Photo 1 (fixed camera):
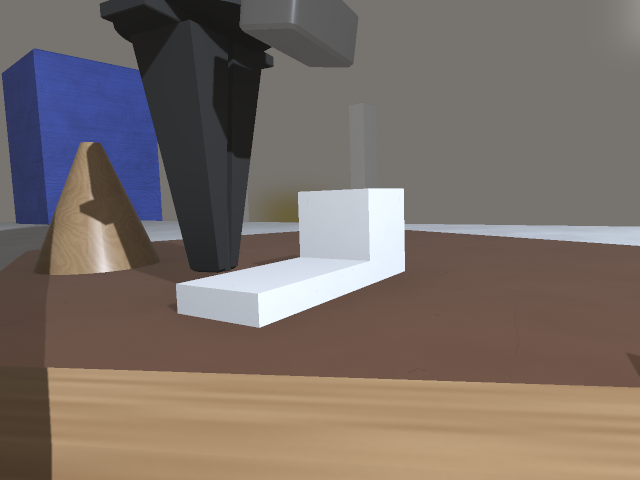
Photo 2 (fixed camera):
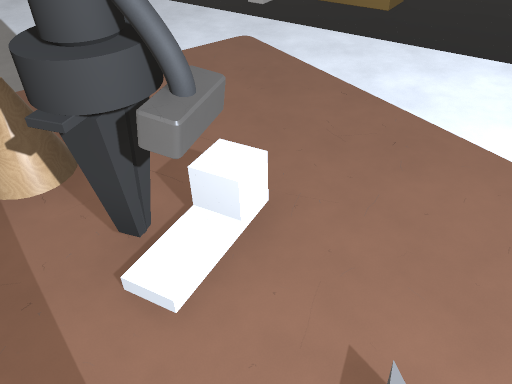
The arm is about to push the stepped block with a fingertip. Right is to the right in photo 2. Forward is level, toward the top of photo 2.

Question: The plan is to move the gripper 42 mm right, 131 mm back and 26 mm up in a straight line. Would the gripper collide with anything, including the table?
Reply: No
